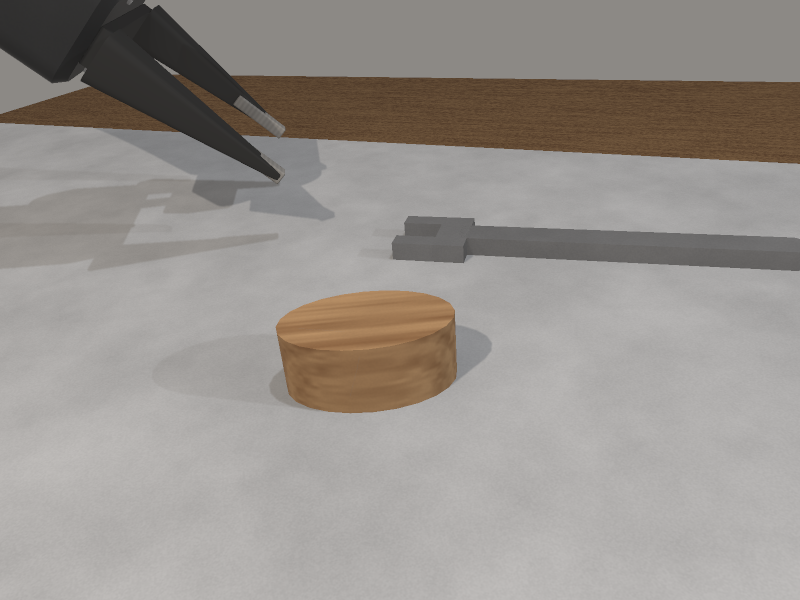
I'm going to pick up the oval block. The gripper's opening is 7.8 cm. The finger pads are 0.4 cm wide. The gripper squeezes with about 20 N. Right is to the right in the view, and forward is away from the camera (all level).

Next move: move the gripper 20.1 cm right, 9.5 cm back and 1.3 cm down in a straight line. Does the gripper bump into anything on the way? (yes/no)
no
